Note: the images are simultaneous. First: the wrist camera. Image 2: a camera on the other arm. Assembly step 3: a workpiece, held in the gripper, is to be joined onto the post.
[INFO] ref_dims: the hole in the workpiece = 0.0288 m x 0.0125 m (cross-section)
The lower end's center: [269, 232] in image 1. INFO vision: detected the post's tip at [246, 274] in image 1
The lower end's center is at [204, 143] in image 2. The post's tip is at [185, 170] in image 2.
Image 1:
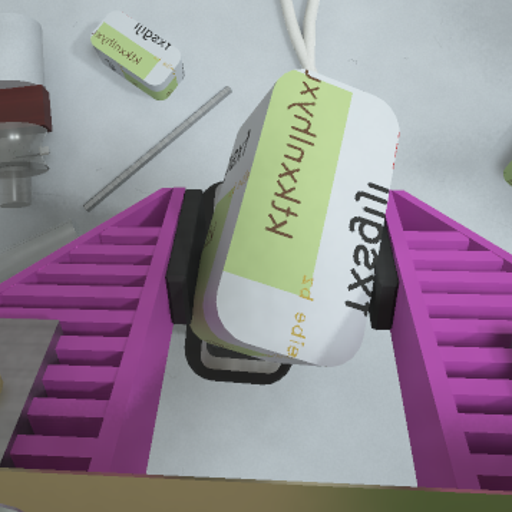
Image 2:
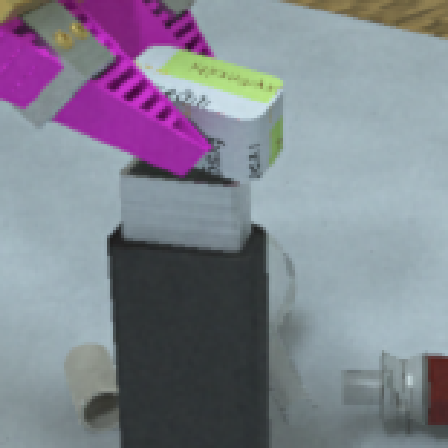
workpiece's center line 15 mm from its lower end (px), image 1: [310, 210]
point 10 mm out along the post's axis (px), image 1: [248, 270]
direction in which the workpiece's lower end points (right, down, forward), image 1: [-0.27, 0.30, 0.92]
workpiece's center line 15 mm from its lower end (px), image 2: [202, 88]
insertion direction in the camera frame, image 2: [-0.01, 0.93, 0.36]
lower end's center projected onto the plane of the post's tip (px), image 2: [205, 177]
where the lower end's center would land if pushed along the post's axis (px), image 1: [266, 239]
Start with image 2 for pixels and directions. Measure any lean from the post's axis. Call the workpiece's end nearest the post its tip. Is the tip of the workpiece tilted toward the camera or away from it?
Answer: away
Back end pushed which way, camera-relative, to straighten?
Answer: Away from the camera.
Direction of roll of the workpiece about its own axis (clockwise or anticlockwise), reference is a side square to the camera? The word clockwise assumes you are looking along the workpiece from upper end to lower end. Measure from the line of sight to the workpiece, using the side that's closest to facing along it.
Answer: clockwise
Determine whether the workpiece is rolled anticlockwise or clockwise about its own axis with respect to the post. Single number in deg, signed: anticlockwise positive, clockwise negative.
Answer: -12
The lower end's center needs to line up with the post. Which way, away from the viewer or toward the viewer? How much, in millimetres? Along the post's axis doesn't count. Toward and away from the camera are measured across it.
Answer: away, 4 mm
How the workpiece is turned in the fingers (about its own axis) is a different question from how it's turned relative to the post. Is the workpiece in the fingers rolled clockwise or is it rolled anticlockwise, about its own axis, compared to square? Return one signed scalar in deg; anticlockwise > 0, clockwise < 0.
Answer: -14
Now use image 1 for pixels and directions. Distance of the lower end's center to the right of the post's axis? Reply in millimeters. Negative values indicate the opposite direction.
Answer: 3
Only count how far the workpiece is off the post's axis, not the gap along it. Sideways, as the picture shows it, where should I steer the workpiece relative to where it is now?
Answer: Further left
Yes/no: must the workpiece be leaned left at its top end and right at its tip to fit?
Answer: yes
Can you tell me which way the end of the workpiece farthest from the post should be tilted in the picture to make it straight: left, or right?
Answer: Left
